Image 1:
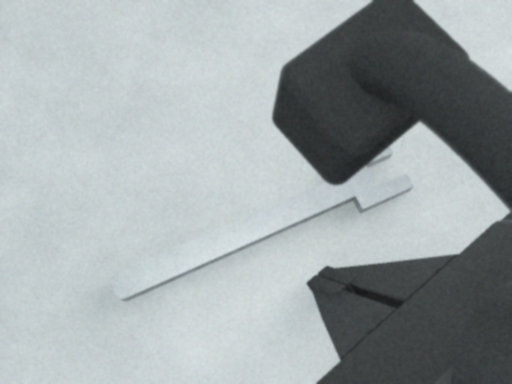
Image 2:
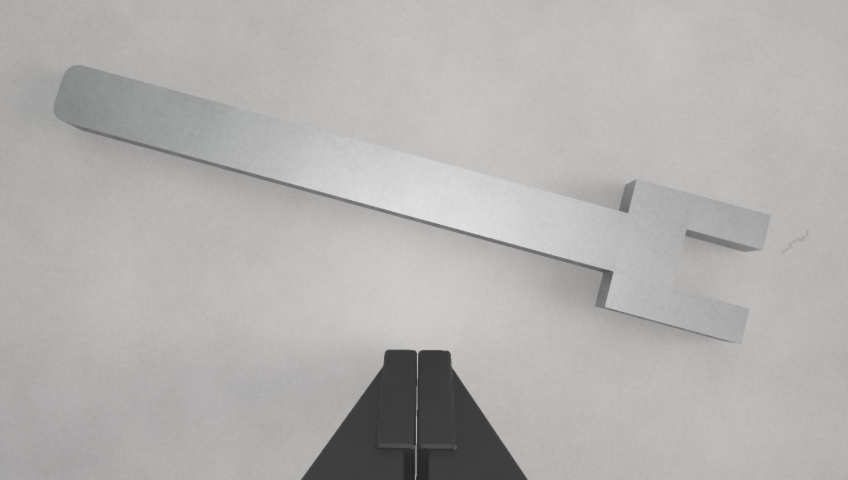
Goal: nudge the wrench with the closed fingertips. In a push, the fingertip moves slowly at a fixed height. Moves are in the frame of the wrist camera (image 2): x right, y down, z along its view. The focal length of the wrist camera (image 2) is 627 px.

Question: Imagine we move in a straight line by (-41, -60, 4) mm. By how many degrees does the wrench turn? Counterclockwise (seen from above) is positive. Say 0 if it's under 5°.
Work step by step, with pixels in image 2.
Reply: The push goes from (417, 376) to (242, 116).
In image 2, it goes mostly up.
The center of mass is at (436, 195).
The push's line passes left of the center of mass.
Pushing up, left of the center of mass, turns it clockwise.
Answer: -12

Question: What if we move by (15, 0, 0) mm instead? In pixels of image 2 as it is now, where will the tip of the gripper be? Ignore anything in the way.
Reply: (484, 376)
